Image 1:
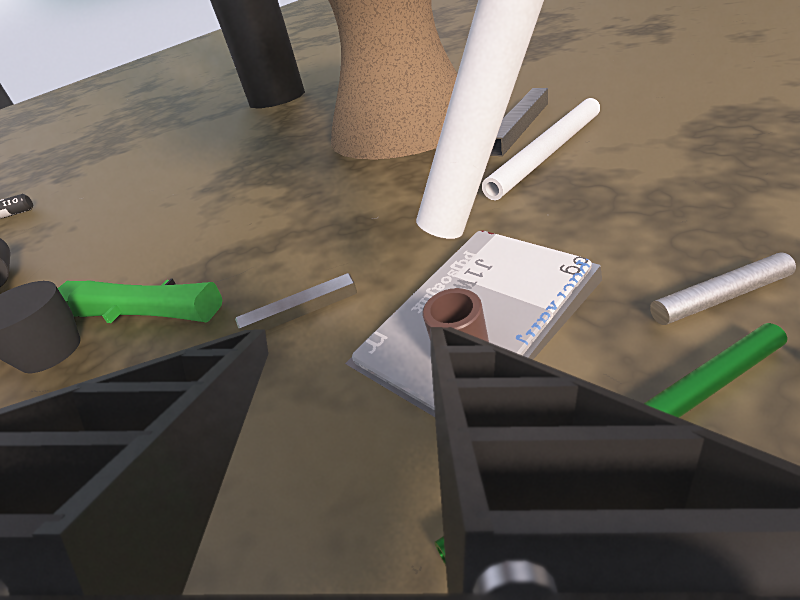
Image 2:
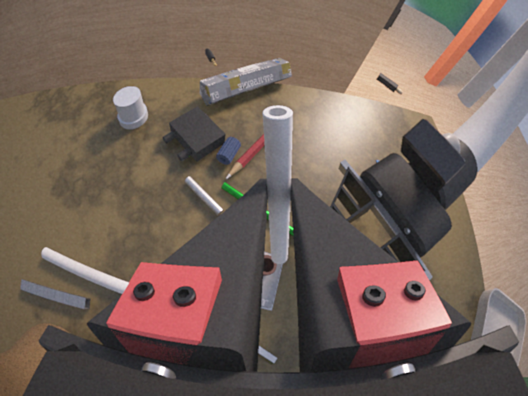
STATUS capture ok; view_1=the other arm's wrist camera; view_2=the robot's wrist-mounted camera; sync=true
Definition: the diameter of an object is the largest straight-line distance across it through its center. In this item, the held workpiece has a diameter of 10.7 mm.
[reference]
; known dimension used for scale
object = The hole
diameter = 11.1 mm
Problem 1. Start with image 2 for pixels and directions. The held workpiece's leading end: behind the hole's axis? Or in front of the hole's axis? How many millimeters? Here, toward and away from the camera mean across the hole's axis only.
1.0 mm behind
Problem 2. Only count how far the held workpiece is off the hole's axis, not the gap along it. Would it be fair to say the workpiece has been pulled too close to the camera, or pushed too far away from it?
pushed
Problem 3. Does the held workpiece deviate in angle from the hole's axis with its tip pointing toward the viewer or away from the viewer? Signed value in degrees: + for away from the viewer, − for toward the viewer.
10
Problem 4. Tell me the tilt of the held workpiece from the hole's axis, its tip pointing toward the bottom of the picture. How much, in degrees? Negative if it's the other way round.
27
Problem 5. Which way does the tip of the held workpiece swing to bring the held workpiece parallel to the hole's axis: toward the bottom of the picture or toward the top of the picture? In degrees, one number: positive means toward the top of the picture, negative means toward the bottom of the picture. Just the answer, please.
27
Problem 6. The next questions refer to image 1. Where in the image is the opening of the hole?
(451, 307)
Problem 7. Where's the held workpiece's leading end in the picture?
(439, 226)
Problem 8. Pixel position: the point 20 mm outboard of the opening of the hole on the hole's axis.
(436, 246)
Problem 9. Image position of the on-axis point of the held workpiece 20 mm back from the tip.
(467, 137)
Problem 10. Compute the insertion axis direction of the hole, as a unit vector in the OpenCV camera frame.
[0.25, 0.72, 0.65]
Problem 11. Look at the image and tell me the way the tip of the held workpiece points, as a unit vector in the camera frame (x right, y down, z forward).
[-0.23, 0.79, 0.56]
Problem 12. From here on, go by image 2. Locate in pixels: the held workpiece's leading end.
(279, 256)
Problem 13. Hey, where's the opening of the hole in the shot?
(267, 264)
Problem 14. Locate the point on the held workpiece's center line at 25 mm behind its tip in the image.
(279, 235)
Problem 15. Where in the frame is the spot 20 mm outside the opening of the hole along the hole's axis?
(276, 261)
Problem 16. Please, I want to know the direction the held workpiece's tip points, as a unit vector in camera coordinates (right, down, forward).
[0.05, 0.68, 0.73]
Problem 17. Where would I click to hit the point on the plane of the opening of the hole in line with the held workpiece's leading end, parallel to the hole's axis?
(267, 261)
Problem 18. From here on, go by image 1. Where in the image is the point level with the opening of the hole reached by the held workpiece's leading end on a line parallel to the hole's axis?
(459, 309)
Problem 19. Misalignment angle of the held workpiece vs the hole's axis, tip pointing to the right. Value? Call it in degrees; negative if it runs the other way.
-28
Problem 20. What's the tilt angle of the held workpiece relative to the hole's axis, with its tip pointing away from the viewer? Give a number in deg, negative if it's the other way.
-5
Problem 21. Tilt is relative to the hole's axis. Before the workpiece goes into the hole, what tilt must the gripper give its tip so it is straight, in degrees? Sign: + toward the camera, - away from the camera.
-5°
